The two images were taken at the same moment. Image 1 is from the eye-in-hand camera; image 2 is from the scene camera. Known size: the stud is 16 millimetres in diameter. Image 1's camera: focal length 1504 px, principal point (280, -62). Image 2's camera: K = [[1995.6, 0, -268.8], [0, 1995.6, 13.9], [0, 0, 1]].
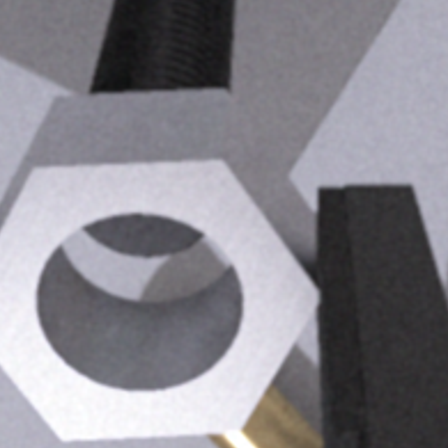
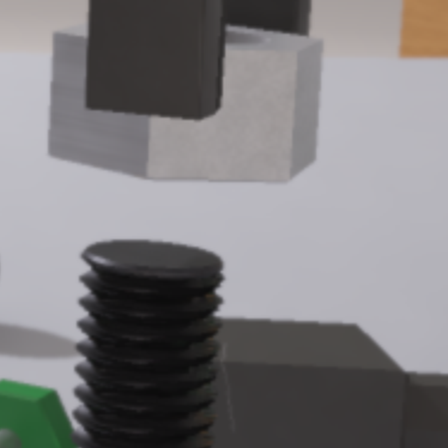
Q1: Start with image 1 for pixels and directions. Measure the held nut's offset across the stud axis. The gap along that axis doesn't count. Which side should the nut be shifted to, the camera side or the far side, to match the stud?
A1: The far side, 3.2 mm.
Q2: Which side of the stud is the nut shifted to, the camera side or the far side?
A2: The camera side, 3.2 mm.
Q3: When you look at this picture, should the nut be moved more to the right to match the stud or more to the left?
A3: left
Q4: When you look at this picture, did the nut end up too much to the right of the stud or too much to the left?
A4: right
